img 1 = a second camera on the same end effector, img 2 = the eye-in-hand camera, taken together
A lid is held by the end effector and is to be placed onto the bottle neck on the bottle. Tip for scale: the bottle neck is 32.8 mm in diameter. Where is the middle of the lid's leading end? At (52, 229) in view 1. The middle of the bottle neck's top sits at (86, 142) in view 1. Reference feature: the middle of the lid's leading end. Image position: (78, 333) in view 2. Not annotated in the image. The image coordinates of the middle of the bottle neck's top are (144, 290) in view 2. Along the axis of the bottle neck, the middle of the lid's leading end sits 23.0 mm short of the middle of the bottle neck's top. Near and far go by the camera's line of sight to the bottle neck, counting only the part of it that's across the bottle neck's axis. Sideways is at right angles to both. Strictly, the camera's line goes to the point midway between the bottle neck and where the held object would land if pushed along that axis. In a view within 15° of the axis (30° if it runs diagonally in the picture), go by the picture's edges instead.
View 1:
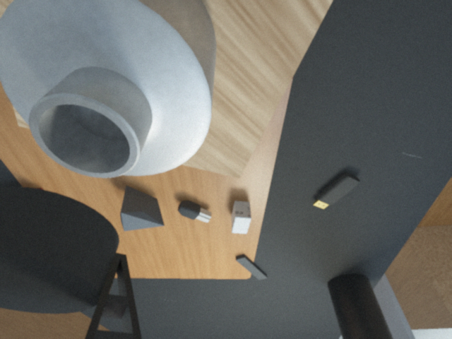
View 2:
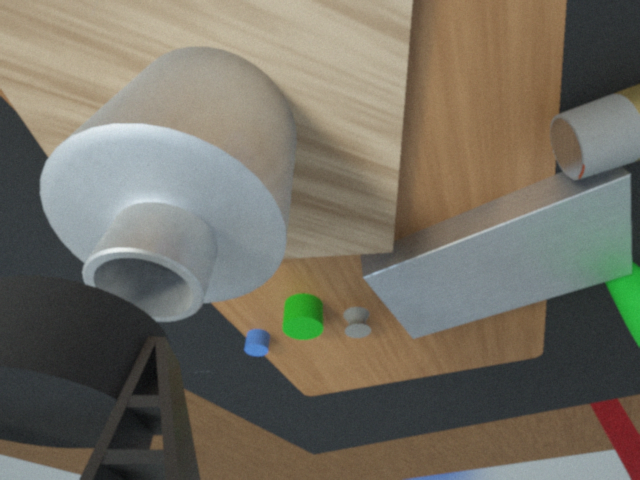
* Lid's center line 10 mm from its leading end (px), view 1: (32, 263)
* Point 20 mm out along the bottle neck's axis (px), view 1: (54, 189)
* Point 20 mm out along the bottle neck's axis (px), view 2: (114, 355)
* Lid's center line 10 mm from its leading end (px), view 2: (51, 380)
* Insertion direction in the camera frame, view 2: [0.00, -0.68, 0.73]
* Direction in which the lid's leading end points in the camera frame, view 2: [0.00, -0.68, 0.73]
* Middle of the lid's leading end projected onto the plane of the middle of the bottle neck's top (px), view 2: (123, 254)
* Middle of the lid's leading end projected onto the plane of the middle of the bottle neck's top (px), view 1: (85, 173)

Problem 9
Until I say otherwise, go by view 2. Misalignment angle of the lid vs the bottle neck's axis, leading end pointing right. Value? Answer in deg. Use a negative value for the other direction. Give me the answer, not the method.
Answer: 0

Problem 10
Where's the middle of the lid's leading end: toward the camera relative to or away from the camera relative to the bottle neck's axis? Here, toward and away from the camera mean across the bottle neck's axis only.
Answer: Toward

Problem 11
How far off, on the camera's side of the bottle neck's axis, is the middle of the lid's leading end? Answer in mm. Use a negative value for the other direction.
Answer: 11.8

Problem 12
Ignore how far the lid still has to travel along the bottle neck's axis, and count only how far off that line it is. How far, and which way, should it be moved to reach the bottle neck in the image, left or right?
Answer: 8.8 mm right

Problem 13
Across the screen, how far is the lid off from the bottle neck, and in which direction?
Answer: 8.8 mm to the left
